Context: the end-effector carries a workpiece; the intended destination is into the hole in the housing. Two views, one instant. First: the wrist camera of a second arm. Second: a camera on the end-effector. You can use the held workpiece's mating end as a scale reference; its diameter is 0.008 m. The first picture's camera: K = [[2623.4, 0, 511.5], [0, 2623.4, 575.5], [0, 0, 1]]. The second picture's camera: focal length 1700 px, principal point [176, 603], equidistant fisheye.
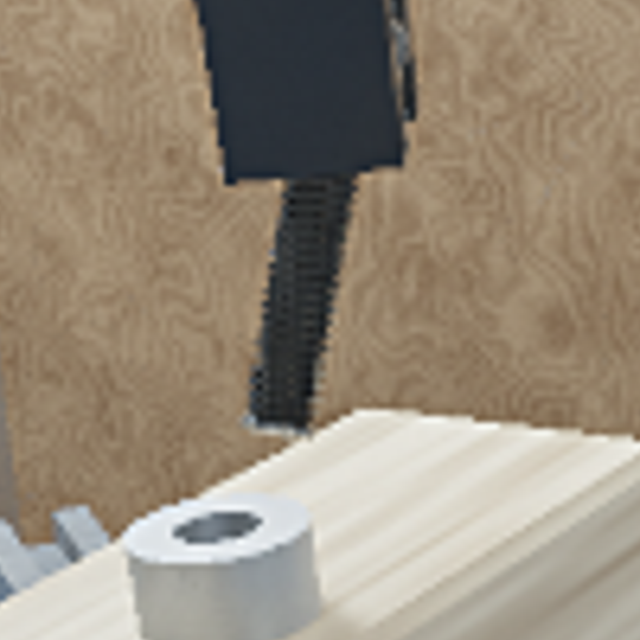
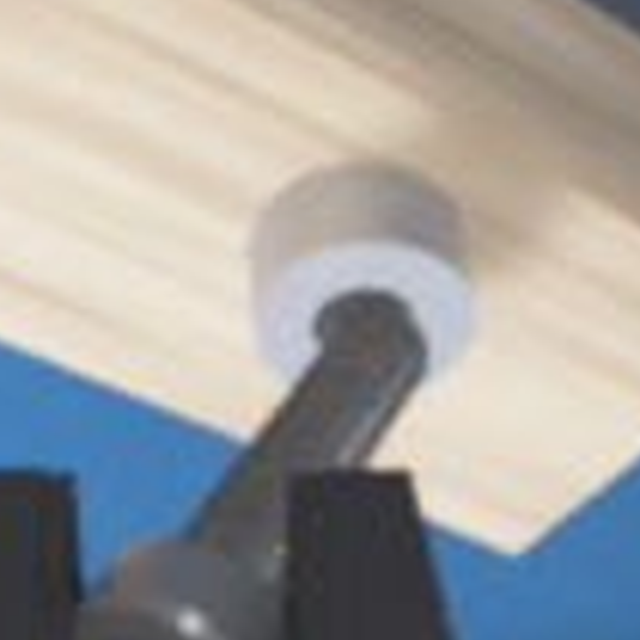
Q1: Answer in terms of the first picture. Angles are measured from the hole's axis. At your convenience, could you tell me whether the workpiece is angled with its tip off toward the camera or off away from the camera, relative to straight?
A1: Toward
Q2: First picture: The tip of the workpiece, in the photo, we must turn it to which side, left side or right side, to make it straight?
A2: right
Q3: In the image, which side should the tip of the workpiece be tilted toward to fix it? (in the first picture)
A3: Right
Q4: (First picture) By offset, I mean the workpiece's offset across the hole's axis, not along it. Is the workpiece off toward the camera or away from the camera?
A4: toward the camera
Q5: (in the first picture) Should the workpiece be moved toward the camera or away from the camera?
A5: away from the camera
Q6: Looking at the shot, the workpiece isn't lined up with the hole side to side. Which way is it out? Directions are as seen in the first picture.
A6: Right
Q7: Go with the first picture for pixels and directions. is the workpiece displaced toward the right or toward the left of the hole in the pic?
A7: toward the right
